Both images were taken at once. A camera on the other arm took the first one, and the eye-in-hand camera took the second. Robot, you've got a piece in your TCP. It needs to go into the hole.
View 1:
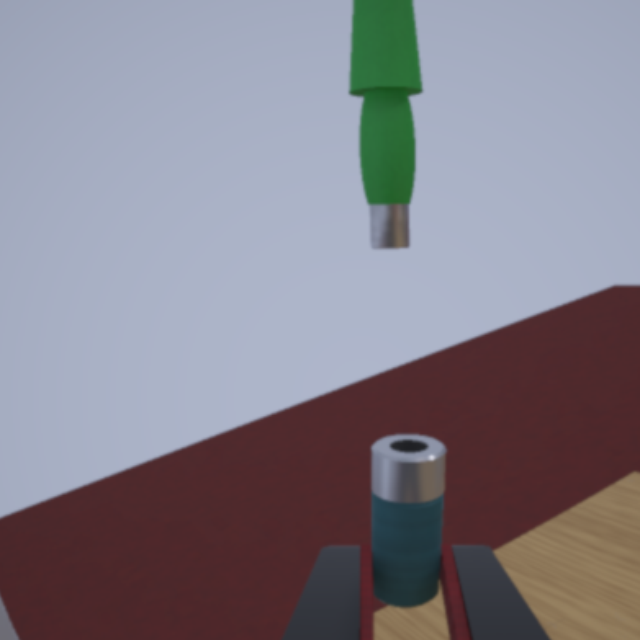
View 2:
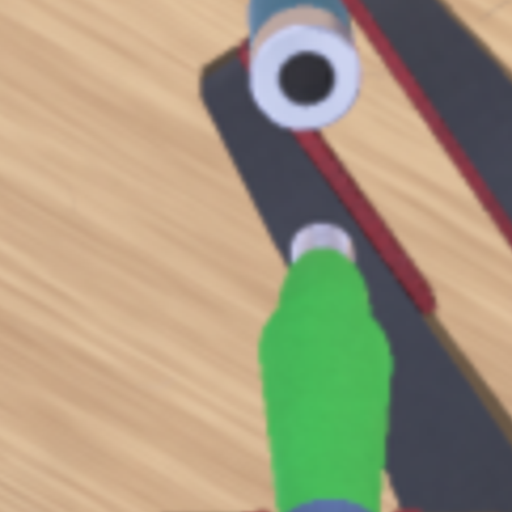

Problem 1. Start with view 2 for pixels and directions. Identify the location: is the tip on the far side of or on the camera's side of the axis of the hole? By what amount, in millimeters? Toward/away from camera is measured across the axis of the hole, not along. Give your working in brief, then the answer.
View 2: tip at (321, 251), hole at (306, 78)
View 1: tip at (390, 247), hole at (408, 445)
Let g be the gap along the axis, d the offset away from view 2's camera, and s the offset to the right in view 2
s ≈ -0.7 mm
In view 2 it looks 13.9 mm out along the axis: 0.31 g + 0.95 d + 0.01 s = 13.9
In view 1 it looks 24.6 mm out along the axis: 0.94 g - 0.32 d - 0.13 s = 24.6
Solving: g = 28.0 mm, d = 5.5 mm
=> Far side, 5.5 mm
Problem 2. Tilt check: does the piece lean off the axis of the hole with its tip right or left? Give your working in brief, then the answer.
Tip at (321, 251)
30 mm back along its center line: (326, 425)
If it were straight, that would be at (343, 426)
The difference has a component of 17.1 px left
At about 15.08 px/mm, that's 17.1 / 15.08 = 1.1 mm
Its tail end leans asin(1.1 / 30) = 2° that way, so its tip points right
=> Right
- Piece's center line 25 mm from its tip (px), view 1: (384, 50)
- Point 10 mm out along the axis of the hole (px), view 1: (410, 376)
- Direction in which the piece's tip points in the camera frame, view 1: [0.03, 0.97, 0.26]
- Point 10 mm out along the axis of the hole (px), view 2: (311, 113)
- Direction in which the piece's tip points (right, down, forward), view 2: [0.03, -0.33, 0.94]
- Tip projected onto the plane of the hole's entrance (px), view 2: (307, 135)
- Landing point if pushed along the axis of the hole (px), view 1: (388, 458)
